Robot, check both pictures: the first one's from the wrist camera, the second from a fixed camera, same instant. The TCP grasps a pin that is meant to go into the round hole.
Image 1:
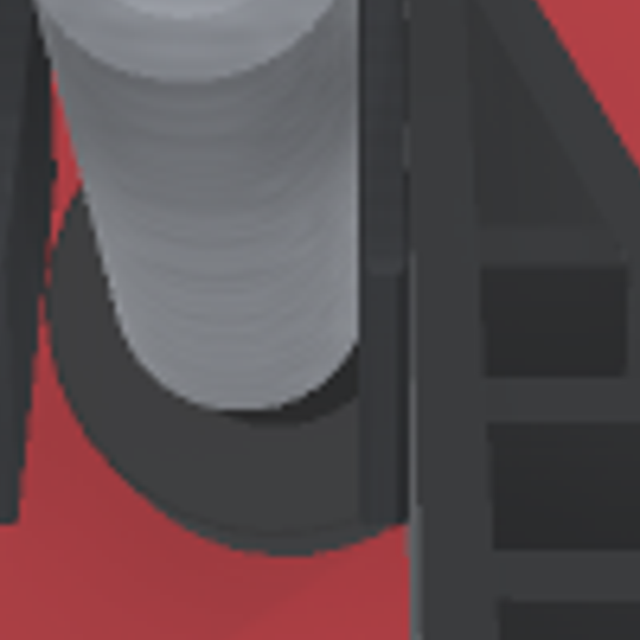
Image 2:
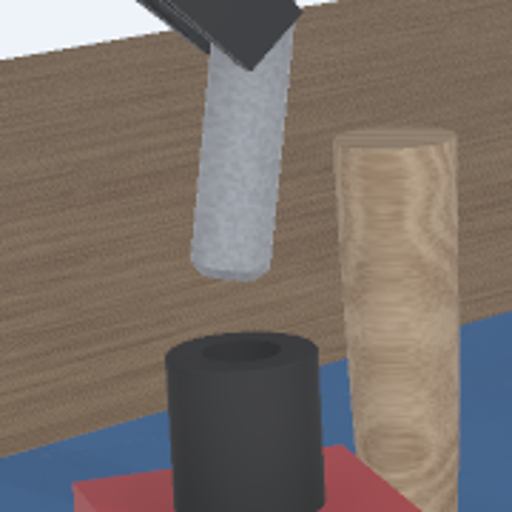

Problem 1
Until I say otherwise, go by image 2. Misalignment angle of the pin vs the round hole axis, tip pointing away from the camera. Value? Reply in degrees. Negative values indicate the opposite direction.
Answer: -3

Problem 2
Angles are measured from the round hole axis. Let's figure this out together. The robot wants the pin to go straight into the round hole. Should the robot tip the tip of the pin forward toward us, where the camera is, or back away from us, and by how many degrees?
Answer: Back away from us, 3 degrees.

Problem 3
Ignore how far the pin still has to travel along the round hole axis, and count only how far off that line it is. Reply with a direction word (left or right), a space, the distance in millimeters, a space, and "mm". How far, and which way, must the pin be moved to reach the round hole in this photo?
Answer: right 1.4 mm

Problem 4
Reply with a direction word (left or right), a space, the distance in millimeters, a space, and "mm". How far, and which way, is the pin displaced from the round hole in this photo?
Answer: left 1.4 mm

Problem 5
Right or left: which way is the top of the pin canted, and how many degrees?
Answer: Right, 9 degrees

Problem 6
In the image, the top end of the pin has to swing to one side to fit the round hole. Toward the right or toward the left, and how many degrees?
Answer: Toward the left, 9°
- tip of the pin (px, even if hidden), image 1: (243, 294)
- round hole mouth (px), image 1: (275, 301)
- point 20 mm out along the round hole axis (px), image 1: (266, 263)
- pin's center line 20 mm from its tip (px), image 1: (227, 189)
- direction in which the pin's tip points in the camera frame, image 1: [0.05, 0.39, 0.92]
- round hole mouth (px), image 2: (241, 350)
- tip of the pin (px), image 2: (229, 275)
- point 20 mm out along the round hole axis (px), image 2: (235, 239)
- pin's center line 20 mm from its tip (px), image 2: (240, 161)
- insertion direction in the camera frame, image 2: [0.05, 0.97, 0.23]
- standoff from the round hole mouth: 13.4 mm
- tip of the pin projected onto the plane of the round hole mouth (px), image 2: (233, 349)
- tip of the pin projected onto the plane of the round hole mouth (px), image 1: (250, 318)

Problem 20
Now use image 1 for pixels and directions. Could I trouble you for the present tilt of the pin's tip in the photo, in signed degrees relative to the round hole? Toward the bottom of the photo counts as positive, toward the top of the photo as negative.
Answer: +9°

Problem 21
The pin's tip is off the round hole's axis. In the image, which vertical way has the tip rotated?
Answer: Down
